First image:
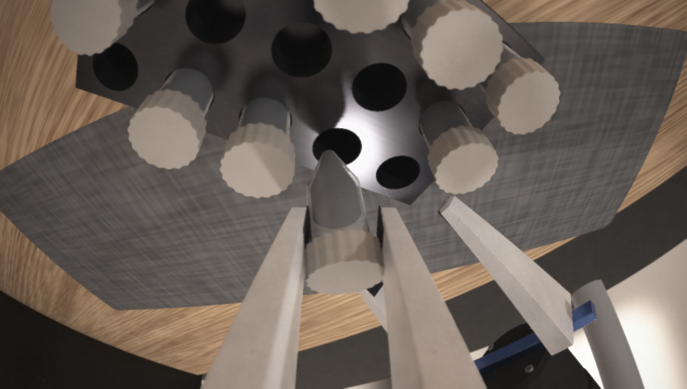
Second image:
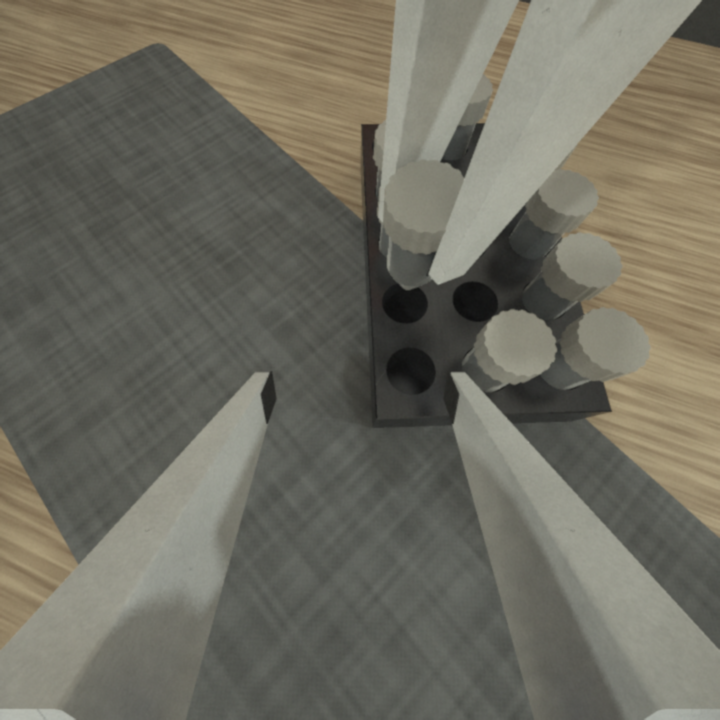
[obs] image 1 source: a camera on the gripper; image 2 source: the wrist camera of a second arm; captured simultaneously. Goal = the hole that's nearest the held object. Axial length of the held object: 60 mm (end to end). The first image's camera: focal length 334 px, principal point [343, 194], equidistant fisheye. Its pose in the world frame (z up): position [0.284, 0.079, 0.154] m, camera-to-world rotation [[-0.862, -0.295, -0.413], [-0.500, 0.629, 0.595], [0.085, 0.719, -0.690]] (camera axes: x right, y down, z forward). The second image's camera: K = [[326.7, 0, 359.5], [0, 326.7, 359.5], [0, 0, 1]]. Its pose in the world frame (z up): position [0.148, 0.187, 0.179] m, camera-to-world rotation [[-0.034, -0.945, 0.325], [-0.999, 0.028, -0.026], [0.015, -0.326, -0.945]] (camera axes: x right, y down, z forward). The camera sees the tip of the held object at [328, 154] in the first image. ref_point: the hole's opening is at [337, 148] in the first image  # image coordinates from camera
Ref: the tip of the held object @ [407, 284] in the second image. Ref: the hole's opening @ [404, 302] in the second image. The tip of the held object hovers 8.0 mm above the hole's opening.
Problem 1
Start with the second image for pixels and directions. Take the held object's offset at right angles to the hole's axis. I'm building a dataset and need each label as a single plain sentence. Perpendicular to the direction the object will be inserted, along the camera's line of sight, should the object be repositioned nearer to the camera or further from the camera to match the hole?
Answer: It should be repositioned nearer to the camera.
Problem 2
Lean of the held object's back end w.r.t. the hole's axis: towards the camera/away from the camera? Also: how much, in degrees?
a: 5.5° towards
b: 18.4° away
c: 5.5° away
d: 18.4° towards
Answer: a
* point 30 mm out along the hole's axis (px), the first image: [342, 194]
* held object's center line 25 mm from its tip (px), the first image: [334, 198]
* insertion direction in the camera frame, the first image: [-0.08, -0.72, 0.69]
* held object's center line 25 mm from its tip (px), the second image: [413, 256]
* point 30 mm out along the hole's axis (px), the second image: [415, 267]
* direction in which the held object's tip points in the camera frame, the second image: [0.04, 0.25, 0.97]
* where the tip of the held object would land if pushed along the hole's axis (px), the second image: [405, 293]
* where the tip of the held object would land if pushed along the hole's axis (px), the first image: [327, 143]
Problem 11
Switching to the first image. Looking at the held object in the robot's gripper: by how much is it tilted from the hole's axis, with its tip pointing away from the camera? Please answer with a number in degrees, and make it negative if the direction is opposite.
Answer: -5.2
